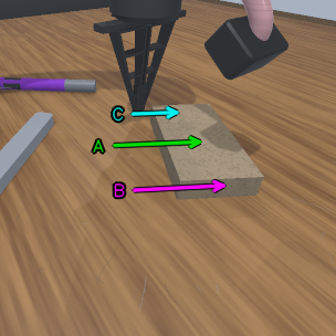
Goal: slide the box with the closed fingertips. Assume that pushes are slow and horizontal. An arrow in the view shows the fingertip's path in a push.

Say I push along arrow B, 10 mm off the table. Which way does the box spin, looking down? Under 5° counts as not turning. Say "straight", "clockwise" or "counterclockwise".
counterclockwise
